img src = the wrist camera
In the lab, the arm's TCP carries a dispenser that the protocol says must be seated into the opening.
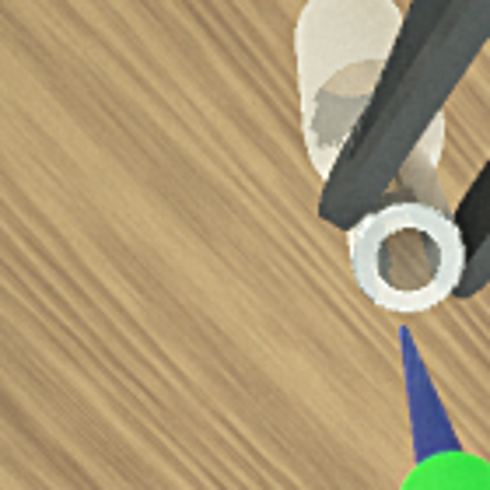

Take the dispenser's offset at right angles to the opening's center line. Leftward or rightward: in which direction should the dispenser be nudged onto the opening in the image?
Rightward

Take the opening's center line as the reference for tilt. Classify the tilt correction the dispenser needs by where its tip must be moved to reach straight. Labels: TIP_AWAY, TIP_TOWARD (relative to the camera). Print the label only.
TIP_AWAY

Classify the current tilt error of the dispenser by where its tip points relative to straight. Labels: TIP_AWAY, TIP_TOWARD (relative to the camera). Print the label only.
TIP_TOWARD

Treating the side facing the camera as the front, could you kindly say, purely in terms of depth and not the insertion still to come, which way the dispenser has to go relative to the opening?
Toward the front
